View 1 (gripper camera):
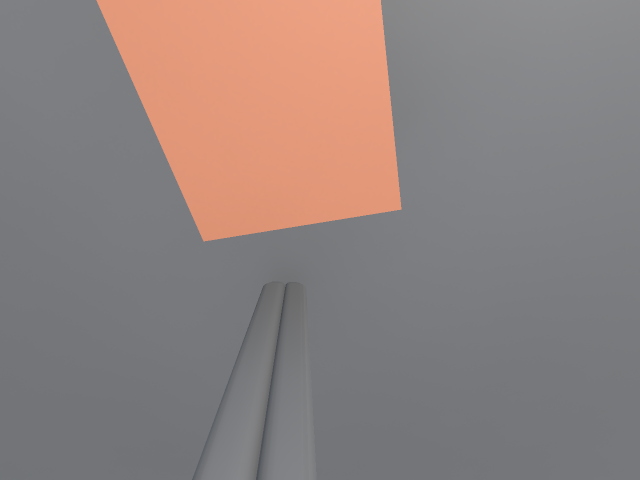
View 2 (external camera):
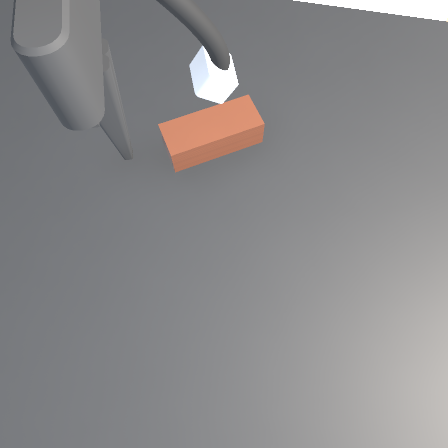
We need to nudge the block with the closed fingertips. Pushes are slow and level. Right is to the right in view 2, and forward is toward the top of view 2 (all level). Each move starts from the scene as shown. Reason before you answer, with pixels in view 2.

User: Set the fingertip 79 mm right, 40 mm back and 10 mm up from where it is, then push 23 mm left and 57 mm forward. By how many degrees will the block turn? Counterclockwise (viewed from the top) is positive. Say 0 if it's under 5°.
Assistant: Center of mass: (211, 133)
Path: (207, 186) to (185, 135)
Looking along the push, its line passes 24 mm left of the center of mass.
Pushing on the left turns it clockwise.
Answer: -33

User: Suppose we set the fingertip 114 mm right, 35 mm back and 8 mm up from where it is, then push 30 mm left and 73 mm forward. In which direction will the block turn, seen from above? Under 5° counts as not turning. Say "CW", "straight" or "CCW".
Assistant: Center of mass: (211, 133)
Path: (246, 181) to (215, 117)
Looking along the push, its line passes 10 mm right of the center of mass.
Pushing on the right turns it counterclockwise.
Answer: CCW

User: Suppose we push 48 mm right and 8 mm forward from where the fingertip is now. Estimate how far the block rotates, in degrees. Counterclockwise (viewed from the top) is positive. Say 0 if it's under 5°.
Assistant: Center of mass: (211, 133)
Path: (128, 155) to (178, 148)
Looking along the push, its line passes 4 mm right of the center of mass.
That leaves almost no lever to turn it.
Answer: 0

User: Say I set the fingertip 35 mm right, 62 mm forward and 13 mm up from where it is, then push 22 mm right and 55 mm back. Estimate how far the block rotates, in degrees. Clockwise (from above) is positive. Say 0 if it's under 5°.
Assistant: Center of mass: (211, 133)
Path: (166, 96) to (185, 140)
Looking along the push, its line passes 27 mm right of the center of mass.
Pushing on the right turns it counterclockwise.
Answer: -25

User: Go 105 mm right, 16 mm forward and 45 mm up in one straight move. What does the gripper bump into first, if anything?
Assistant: Path of the gripper's tip: (128, 155) to (236, 110)
Height above the table: 4 mm to 49 mm
After 34 mm, a finger hits the block at (161, 130).
Answer: The block
